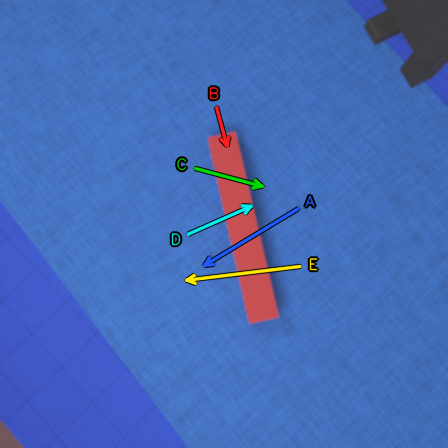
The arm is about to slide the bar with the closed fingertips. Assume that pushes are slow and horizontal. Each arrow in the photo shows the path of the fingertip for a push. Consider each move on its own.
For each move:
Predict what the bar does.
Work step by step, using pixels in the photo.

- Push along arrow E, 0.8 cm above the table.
Center of mass: [242, 225]
Path: [299, 266] to [186, 280]
Looking along the push, its line passes 3.9 cm left of the center of mass.
Pushing on the left turns it clockwise.
Answer: It slides, and turns clockwise by about 45° (seen from above).

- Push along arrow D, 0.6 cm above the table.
Center of mass: [242, 225]
Path: [188, 234] to [251, 206]
Looking along the push, its line passes 1.2 cm left of the center of mass.
Pushing on the left turns it clockwise.
Answer: It slides, and turns clockwise by about 20° (seen from above).
